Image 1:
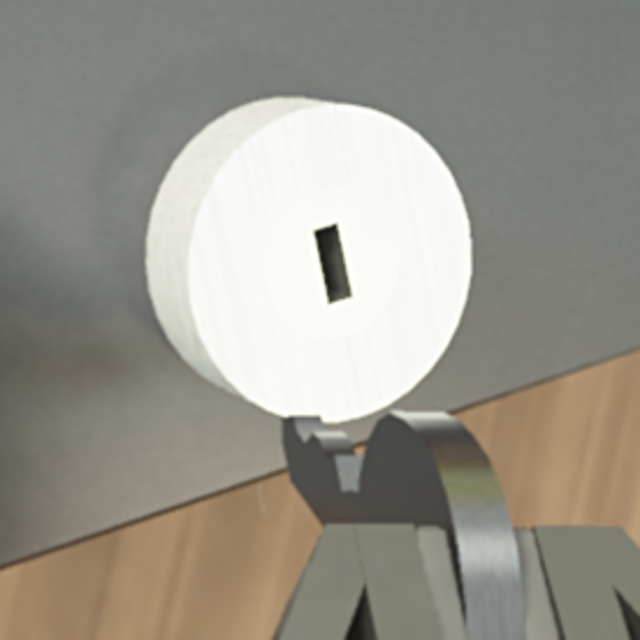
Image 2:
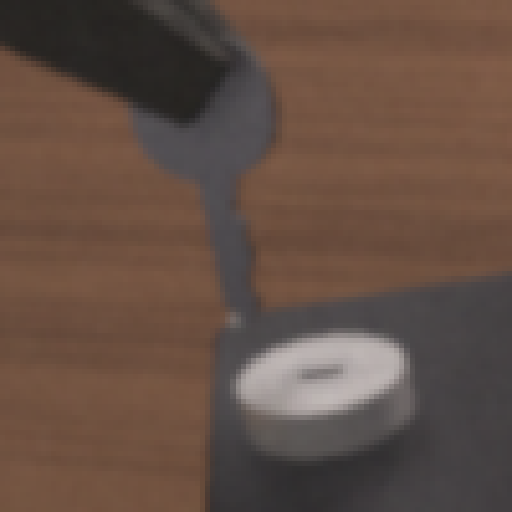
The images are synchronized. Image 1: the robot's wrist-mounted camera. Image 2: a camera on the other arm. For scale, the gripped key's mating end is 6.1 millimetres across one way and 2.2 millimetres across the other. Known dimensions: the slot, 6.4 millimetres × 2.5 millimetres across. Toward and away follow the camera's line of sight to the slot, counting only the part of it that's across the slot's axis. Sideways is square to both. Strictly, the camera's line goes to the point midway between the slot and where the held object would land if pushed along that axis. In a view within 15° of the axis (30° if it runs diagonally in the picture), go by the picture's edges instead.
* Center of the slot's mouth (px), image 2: (321, 373)
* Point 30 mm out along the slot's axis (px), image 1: (575, 337)
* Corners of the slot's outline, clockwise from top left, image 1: (310, 229), (338, 220), (354, 297), (326, 306)
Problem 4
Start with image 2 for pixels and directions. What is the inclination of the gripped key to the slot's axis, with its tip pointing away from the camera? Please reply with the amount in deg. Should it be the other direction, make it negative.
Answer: -16
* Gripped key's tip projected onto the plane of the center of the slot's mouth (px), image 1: (254, 409)
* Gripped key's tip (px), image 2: (249, 320)
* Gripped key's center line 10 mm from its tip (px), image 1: (330, 473)
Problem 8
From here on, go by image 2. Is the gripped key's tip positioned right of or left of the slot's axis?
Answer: Left
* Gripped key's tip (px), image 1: (295, 428)
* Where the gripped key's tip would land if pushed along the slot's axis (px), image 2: (258, 356)
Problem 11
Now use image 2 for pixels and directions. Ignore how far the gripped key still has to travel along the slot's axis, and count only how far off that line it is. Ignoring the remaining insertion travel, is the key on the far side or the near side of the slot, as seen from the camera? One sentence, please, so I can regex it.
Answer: It is on the far side.
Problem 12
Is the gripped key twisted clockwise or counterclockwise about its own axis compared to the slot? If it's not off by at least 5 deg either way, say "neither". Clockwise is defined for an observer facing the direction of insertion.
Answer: Clockwise
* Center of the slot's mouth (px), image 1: (332, 263)
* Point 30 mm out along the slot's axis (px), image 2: (280, 191)
